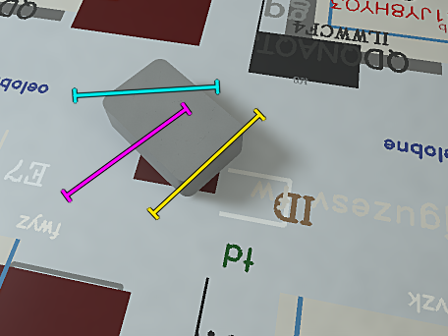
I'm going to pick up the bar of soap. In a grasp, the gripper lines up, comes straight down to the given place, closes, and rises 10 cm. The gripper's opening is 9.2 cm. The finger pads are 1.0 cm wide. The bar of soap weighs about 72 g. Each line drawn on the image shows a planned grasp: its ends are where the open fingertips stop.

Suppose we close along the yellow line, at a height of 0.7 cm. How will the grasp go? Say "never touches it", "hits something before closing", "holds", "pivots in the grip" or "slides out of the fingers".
holds
